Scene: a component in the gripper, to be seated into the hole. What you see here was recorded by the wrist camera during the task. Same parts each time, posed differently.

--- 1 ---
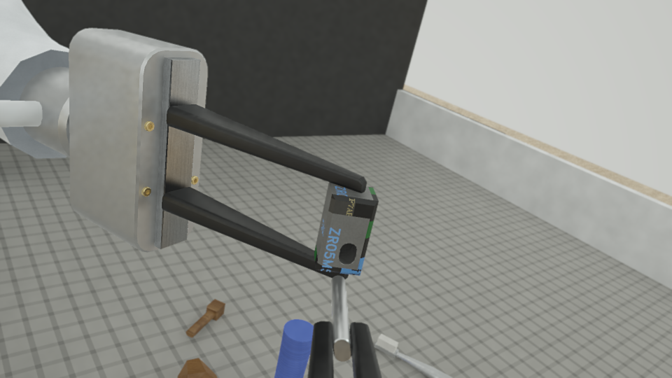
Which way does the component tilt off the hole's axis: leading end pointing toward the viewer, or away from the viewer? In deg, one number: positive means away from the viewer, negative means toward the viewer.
6
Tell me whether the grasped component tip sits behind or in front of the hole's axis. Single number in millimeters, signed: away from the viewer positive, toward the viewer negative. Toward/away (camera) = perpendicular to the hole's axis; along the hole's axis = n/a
7.2
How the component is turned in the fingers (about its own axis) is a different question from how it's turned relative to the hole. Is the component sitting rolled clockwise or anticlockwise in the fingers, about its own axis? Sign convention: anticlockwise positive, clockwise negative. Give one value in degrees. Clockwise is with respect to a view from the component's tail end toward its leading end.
9
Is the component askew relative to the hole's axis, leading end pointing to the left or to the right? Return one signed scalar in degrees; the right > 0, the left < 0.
3
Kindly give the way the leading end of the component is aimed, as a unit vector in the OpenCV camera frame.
[-0.01, -0.28, 0.96]

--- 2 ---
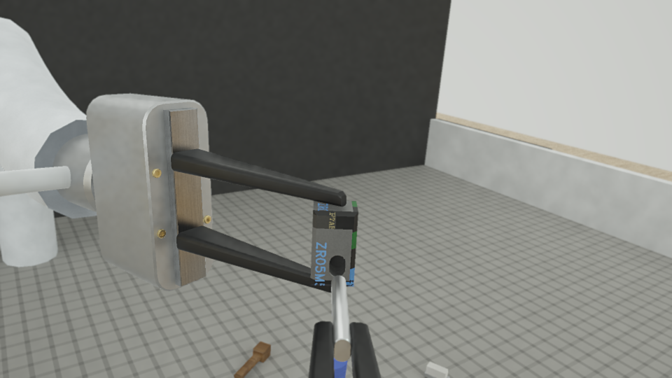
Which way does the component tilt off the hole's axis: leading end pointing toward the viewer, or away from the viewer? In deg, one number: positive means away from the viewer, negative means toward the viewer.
0
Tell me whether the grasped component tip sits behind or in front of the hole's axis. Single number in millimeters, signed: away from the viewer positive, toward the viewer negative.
0.0
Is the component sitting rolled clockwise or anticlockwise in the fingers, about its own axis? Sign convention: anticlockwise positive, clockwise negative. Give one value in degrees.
0
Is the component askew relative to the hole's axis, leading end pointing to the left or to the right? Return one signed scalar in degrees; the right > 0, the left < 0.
0
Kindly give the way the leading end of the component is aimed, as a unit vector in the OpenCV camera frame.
[-0.01, -0.28, 0.96]
